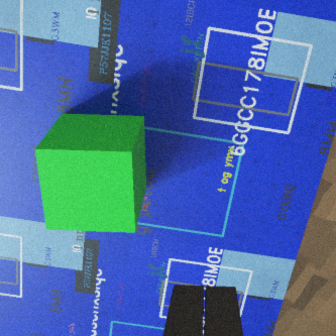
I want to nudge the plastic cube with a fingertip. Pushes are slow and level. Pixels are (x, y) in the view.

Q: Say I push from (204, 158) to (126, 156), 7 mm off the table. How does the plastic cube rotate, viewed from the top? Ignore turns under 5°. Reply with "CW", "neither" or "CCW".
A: neither
